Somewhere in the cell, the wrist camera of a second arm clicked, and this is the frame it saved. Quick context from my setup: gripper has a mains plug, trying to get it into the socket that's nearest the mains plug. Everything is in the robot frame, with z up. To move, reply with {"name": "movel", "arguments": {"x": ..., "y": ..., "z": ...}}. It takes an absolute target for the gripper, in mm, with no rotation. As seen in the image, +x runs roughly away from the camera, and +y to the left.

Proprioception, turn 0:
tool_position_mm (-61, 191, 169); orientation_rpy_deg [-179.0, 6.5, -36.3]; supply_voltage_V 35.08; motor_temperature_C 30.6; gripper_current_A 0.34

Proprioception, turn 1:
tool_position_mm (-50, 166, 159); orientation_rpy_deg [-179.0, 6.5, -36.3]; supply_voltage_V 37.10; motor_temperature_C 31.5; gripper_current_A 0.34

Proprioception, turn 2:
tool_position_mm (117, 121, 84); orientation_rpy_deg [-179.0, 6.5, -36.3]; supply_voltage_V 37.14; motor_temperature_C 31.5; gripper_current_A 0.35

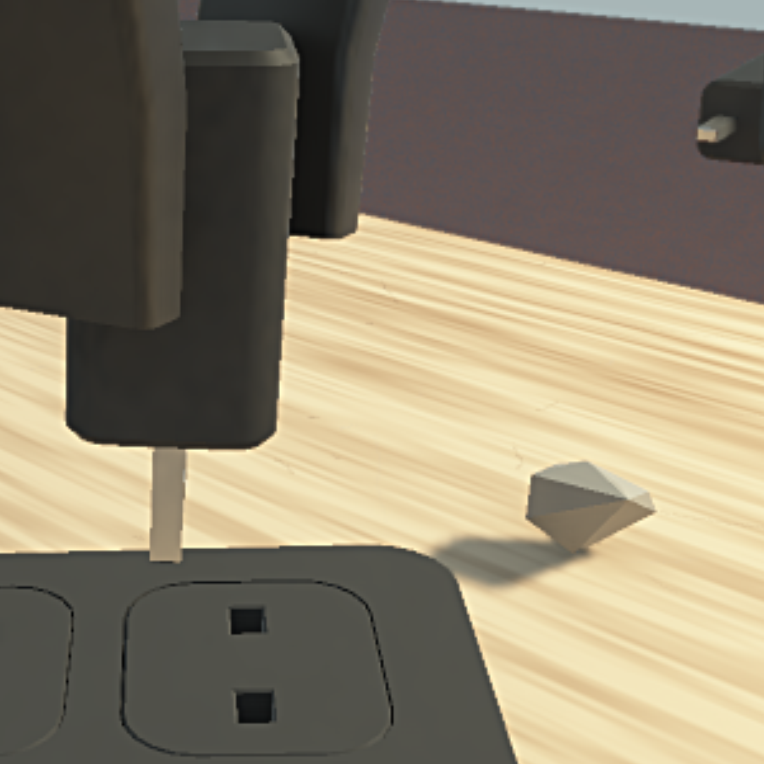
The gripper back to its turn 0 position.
{"name": "movel", "arguments": {"x": -61, "y": 191, "z": 169}}
